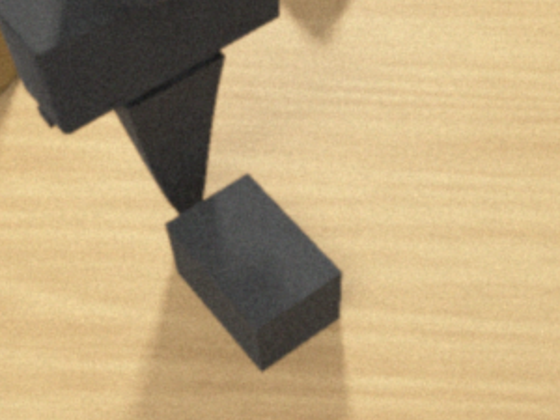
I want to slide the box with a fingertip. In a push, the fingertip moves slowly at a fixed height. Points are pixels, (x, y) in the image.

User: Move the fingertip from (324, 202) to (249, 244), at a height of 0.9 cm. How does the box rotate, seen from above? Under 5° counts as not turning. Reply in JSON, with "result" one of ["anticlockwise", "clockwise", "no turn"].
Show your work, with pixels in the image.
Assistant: In the image, it goes mostly left.
The center of mass is at (254, 272). Projected to the push's height, it's at (256, 285).
The push's line passes above the center of mass.
Pushing left, above the center of mass, turns it counterclockwise.
Answer: {"result": "anticlockwise"}
